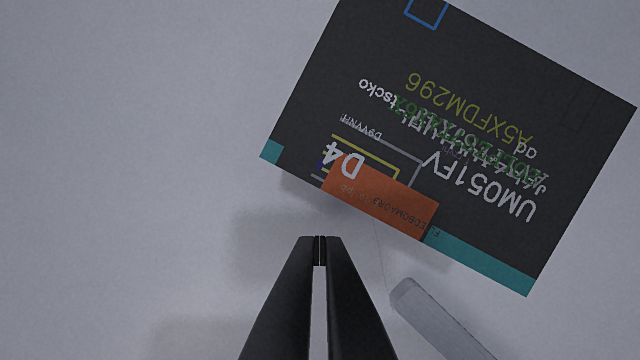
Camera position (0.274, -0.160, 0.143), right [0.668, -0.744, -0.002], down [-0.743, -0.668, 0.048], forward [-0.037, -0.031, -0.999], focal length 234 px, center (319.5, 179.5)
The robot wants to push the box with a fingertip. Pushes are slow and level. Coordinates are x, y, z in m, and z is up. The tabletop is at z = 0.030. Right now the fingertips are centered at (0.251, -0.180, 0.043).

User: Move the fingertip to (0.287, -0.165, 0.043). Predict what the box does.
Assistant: It slides, and turns clockwise by about 15° (seen from above).

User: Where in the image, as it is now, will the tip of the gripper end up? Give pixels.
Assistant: (348, 154)
